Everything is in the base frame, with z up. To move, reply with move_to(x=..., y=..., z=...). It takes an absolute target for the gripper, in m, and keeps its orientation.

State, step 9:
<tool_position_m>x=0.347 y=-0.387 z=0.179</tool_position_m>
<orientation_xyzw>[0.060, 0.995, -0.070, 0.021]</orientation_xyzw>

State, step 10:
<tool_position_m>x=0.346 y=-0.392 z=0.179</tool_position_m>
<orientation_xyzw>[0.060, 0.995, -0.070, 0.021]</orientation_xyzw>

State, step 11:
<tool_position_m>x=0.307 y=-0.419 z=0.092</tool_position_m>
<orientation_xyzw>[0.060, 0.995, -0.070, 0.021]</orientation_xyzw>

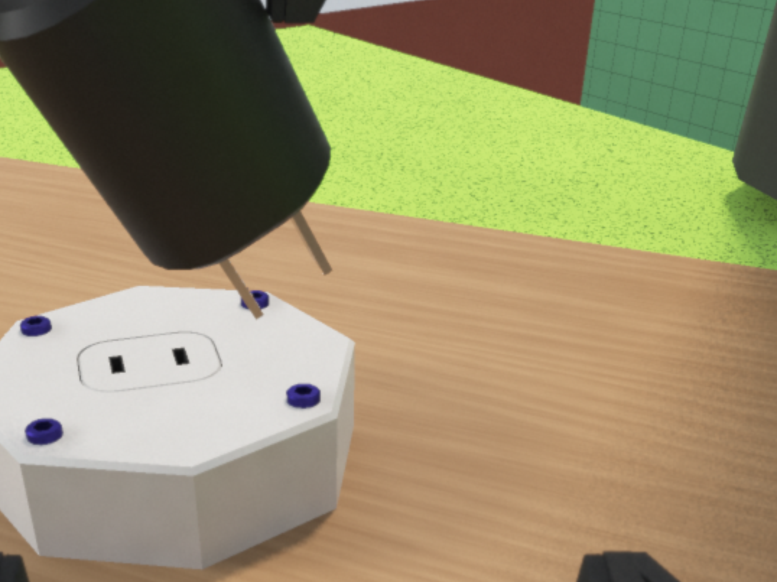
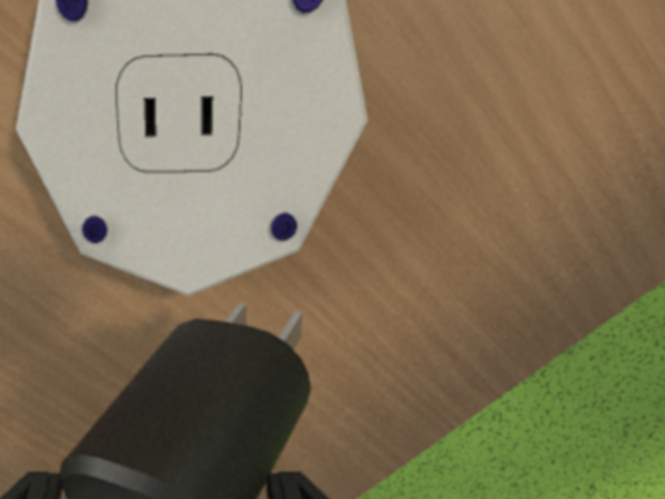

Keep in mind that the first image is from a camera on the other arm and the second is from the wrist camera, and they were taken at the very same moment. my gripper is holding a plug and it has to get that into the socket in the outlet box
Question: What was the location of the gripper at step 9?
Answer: x=0.347 y=-0.387 z=0.179

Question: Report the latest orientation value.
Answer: [0.060, 0.995, -0.070, 0.021]

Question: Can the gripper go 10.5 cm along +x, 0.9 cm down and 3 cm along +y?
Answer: move_to(x=0.412, y=-0.389, z=0.083)
